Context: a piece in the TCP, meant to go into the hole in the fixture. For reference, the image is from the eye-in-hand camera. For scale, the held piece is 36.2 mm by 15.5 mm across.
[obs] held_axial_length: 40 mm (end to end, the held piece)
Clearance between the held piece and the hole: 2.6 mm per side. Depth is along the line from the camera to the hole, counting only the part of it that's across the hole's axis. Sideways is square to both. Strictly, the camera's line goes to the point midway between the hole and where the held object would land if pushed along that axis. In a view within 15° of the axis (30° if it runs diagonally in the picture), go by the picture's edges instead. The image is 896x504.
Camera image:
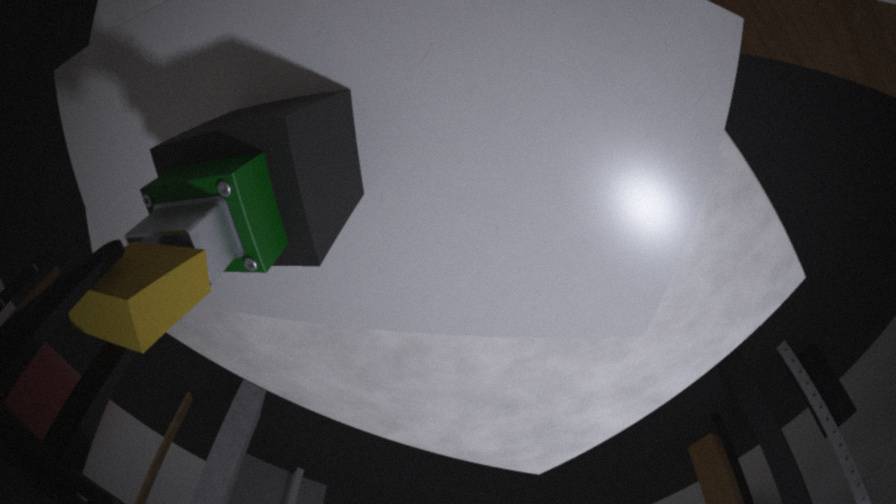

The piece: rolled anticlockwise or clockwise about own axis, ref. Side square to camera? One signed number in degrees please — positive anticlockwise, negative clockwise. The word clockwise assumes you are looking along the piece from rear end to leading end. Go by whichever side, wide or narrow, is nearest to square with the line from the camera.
-27
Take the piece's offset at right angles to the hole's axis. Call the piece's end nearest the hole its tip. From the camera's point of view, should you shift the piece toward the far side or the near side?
The far side
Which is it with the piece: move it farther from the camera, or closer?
Move it farther from the camera, 9 mm.
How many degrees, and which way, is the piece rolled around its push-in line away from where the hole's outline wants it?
9° clockwise.
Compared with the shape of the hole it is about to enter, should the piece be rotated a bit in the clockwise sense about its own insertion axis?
No
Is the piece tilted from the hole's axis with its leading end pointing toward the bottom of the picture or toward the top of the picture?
down
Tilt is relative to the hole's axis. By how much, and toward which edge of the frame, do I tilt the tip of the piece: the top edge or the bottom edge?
10° toward the top edge
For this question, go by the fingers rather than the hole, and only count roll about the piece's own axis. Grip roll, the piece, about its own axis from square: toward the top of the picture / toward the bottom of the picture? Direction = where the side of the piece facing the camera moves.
down
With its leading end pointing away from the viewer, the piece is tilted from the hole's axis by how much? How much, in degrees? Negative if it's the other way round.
14
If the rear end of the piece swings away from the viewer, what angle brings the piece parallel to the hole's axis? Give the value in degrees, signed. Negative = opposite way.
14
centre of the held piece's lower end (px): (170, 265)
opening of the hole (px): (163, 259)
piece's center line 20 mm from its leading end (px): (136, 287)
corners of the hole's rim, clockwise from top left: (126, 237), (186, 234), (207, 283), (146, 279)
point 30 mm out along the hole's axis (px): (116, 310)
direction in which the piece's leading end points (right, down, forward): [-0.11, -0.31, 0.94]
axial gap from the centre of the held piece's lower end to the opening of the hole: 5 mm
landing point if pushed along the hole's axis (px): (178, 258)
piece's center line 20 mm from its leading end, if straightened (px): (137, 301)
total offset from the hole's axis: 10 mm
